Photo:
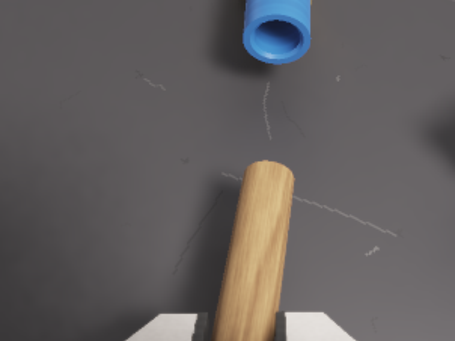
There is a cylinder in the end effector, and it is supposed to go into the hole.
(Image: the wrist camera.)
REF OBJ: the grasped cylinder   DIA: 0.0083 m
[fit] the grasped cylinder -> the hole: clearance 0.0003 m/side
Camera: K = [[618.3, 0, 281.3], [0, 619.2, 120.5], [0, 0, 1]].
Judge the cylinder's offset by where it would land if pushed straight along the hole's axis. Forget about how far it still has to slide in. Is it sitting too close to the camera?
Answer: No

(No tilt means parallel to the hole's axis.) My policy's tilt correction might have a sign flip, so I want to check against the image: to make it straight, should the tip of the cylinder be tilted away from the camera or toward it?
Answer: The tip should be tilted toward the camera.

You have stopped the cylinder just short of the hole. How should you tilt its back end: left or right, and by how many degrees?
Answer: Right, 5°
